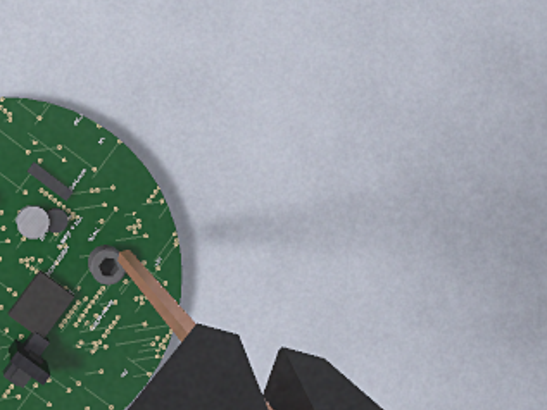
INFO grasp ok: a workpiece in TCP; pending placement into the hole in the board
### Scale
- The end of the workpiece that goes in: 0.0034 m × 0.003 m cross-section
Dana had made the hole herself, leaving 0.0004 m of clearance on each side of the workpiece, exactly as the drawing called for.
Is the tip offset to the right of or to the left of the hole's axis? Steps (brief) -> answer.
Tip at [125, 257], hole at [108, 267]
Gap along the axis ≈ 11.3 mm
Pushed straight in, it lands at [116, 247]
Its miss has a component of 7.3 px right
Scale that way ≈ 4.83 px/mm
Offset = 7.3 / 4.83 = 1.5 mm
Final answer: Right
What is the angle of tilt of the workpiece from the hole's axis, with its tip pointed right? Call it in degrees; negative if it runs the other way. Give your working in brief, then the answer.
Tip at [125, 257]
30 mm back along its center line: [161, 300]
If it were straight, that would be at [160, 296]
The difference has a component of 1.0 px right
At about 6.41 px/mm, that's 1.0 / 6.41 = 0.2 mm
Its back end leans asin(0.2 / 30) = 0° that way
Final answer: 0
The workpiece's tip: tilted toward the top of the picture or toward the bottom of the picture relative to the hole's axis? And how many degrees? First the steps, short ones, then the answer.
Tip at [125, 257]
30 mm back along its center line: [161, 300]
If it were straight, that would be at [160, 296]
The difference has a component of 3.9 px toward the bottom of the picture
At about 6.53 px/mm, that's 3.9 / 6.53 = 0.6 mm
Its back end leans asin(0.6 / 30) = 1° that way, so its tip points toward the top of the picture
Final answer: Up, 1°
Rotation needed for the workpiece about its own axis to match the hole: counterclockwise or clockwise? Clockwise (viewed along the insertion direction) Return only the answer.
Clockwise
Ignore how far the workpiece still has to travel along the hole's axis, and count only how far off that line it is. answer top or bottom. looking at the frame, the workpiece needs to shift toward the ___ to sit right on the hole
bottom
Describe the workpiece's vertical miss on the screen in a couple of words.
Too far up
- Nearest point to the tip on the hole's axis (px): [118, 279]
